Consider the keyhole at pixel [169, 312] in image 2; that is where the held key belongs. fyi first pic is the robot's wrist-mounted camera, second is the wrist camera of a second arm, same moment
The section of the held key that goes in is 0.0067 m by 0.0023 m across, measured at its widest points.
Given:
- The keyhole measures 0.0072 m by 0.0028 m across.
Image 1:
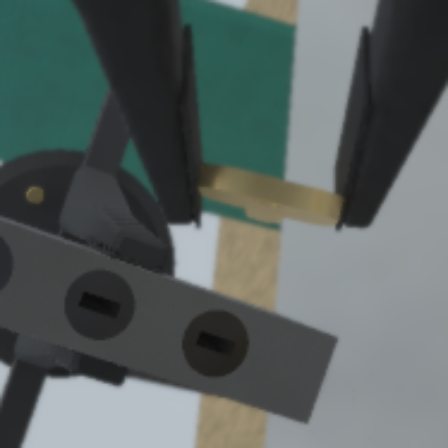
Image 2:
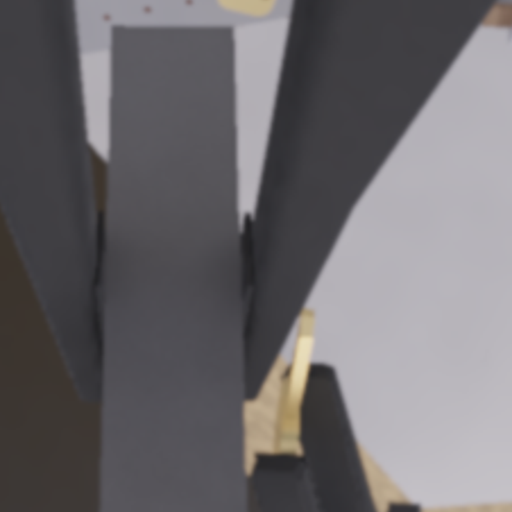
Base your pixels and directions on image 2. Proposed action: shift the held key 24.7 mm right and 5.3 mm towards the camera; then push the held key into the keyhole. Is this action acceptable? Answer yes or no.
No. That move goes the wrong way. Tilt the held key's tail end 3° left and 16° away from the camera, pivoting on its leading end. Roll it 6° clockwise, as seen from its tail end. Shift the held key 24.7 mm left and 5.3 mm towards the camera. Then push it straight in.
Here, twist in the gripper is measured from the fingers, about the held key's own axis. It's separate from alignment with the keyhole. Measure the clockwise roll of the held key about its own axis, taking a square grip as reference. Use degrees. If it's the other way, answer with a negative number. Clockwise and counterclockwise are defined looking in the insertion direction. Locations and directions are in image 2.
13
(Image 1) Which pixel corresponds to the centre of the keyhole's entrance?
(215, 343)
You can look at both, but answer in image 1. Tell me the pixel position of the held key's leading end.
(265, 215)
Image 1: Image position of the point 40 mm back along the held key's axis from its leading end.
(269, 194)
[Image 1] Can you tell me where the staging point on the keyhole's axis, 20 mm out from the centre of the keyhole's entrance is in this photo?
(244, 361)
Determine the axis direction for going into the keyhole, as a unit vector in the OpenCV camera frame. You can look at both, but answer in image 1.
[-0.26, -0.11, 0.96]
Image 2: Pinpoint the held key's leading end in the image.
(308, 312)
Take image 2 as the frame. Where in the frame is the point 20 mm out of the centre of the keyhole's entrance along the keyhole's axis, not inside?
(167, 359)
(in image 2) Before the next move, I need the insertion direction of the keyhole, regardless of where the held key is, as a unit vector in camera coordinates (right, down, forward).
[0.00, -0.30, -0.95]
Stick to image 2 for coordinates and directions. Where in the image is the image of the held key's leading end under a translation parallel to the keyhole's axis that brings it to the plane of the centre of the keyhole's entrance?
(309, 310)
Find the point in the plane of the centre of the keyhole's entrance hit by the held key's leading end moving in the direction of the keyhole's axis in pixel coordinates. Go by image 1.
(263, 215)
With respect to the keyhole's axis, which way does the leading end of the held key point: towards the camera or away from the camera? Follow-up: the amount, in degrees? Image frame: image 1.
away, 17°
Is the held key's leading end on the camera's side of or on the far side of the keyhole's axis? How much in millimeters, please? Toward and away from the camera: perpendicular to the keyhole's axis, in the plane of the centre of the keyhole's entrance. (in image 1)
far side, 1.2 mm
